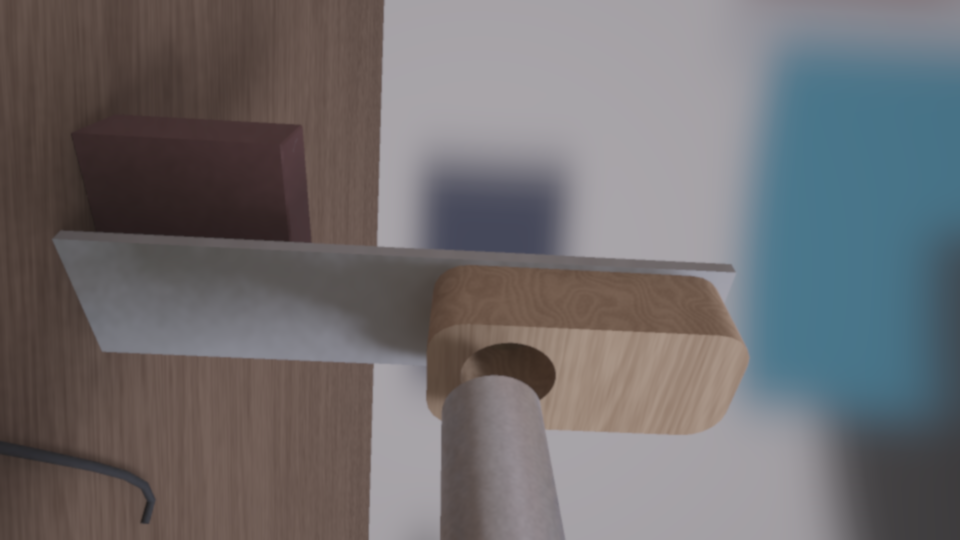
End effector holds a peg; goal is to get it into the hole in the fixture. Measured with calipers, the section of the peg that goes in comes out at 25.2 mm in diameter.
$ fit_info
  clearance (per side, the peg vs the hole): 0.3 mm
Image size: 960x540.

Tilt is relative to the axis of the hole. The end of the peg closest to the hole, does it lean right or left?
It leans left.
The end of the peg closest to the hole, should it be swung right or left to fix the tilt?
It should be swung right.
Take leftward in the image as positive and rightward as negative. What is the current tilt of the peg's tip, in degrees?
3°
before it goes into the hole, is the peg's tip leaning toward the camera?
no
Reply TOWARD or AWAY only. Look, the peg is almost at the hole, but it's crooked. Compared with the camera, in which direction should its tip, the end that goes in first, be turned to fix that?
TOWARD
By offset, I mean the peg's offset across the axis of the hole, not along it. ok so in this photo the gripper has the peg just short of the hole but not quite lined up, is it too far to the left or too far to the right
too far to the left
